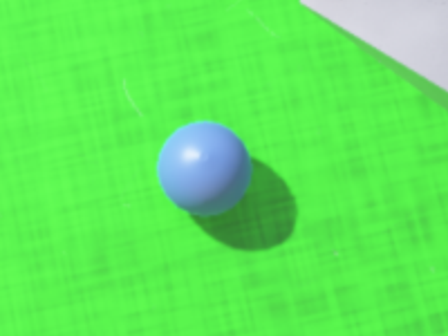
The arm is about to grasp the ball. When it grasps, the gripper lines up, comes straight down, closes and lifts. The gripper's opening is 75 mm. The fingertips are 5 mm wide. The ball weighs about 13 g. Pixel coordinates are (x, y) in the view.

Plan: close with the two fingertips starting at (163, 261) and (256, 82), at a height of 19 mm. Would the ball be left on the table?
No
